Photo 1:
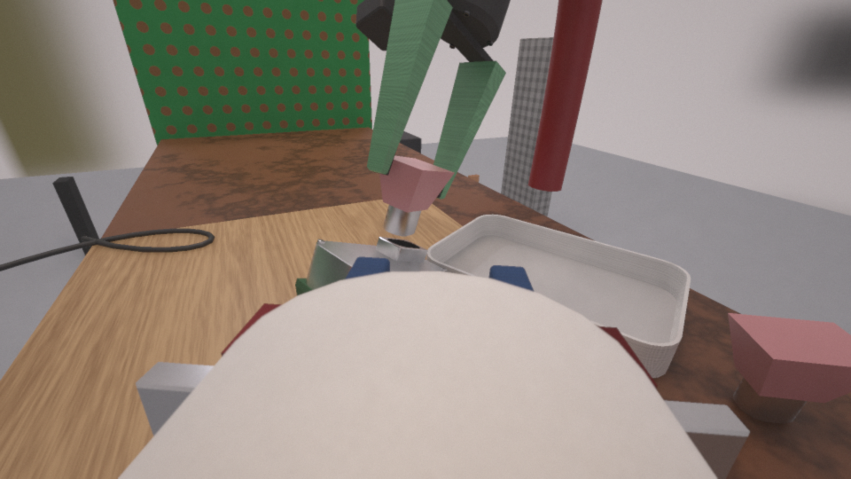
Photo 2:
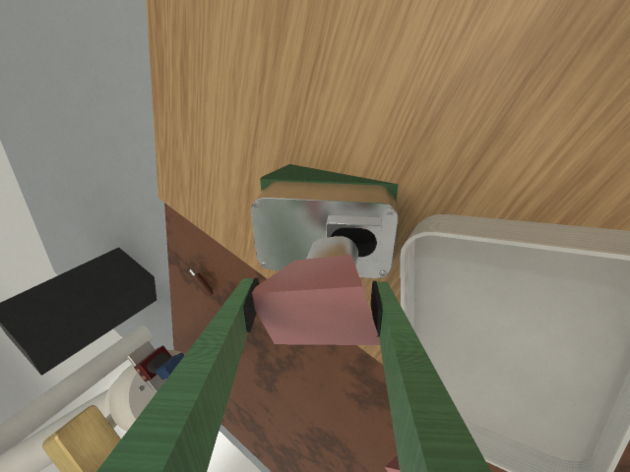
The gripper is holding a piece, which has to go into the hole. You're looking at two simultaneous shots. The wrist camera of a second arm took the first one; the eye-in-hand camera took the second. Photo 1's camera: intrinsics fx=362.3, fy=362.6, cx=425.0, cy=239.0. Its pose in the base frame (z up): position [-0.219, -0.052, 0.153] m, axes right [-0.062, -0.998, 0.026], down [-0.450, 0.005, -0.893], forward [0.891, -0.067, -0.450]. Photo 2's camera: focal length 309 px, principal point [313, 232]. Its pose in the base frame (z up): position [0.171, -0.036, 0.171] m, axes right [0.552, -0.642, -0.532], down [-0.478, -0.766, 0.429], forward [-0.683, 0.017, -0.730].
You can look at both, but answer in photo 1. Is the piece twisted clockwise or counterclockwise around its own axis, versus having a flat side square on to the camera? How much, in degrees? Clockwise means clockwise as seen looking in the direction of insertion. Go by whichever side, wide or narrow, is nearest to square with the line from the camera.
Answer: Clockwise, 27°
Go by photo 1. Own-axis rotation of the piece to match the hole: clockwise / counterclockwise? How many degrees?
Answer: Clockwise, 17°
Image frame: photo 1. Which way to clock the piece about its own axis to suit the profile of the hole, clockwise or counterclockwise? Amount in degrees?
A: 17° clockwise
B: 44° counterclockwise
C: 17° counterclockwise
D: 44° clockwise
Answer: A
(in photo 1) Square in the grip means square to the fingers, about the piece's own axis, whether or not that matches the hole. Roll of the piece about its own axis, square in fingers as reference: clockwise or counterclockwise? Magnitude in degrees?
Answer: Counterclockwise, 18°
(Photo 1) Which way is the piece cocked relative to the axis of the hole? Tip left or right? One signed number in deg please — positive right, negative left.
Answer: 1
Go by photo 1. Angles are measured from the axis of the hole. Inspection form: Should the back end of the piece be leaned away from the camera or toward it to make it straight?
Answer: The back end should be leaned 8° away from the camera.
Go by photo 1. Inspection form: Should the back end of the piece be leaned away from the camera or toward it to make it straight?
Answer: The back end should be leaned 8° away from the camera.
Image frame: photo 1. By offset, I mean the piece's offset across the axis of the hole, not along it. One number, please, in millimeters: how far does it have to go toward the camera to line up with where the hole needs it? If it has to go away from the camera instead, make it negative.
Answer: -8.3 mm
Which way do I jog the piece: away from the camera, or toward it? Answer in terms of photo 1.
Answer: away
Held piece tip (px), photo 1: [398, 230]
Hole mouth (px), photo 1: [403, 243]
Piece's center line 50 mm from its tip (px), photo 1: [416, 169]
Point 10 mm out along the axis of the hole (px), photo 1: [407, 232]
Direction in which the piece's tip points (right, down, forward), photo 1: [-0.29, 0.91, 0.28]
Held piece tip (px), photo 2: [334, 250]
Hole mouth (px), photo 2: [353, 242]
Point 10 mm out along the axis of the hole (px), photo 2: [352, 251]
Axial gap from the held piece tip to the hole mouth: 10.3 mm
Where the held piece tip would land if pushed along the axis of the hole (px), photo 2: [336, 241]
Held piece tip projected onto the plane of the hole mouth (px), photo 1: [394, 242]
